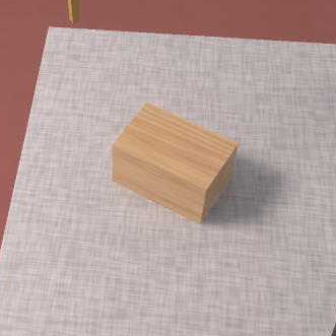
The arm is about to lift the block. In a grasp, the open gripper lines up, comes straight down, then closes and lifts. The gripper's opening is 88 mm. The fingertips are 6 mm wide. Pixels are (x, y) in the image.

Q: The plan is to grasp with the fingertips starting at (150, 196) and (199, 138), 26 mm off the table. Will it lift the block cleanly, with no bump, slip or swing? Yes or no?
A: Yes
